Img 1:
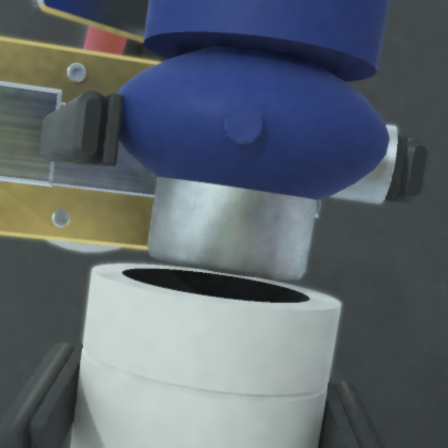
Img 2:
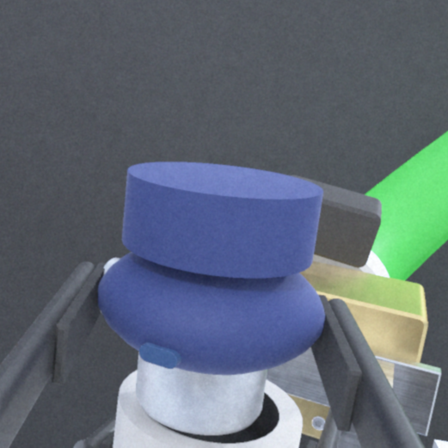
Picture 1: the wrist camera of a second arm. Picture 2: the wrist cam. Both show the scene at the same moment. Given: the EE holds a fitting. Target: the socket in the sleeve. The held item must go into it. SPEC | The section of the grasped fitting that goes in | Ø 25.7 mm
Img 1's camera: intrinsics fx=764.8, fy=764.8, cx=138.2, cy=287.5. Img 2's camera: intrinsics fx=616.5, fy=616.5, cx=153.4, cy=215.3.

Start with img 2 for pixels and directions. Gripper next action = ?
Move the fitting 2.5 mm right and 4.7 mm to the far side. Then guide it straight in.
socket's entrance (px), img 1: [215, 284]
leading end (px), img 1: [224, 265]
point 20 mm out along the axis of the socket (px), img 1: [233, 155]
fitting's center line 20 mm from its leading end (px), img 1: [244, 141]
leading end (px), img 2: [197, 400]
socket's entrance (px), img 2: [209, 402]
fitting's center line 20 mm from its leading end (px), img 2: [208, 308]
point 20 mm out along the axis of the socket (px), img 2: [222, 314]
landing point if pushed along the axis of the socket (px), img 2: [196, 411]
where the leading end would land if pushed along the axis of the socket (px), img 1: [222, 281]

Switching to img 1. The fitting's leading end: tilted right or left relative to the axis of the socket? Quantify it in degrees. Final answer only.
1° left

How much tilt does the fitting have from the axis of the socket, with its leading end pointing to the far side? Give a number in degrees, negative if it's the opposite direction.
0

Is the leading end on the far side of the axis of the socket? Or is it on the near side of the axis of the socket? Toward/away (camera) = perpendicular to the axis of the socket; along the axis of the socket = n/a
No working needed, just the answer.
far side

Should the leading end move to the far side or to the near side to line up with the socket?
near side
